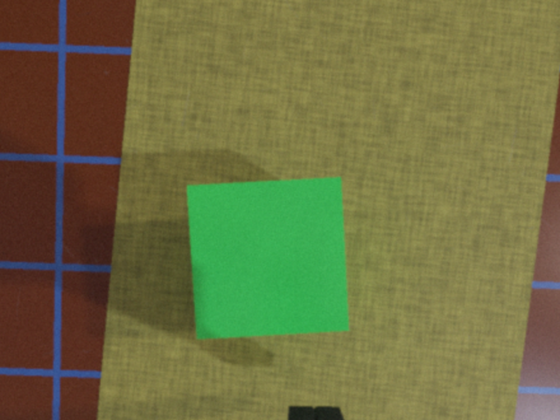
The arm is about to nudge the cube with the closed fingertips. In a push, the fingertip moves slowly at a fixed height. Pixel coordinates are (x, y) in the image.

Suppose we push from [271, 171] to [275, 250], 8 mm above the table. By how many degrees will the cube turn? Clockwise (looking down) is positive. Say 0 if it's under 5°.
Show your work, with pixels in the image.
In the image, it goes mostly down.
The center of mass is at [272, 263].
The push's line passes through the center of mass.
Pushing down, through the center of mass, slides it with almost no turn.
Answer: 0
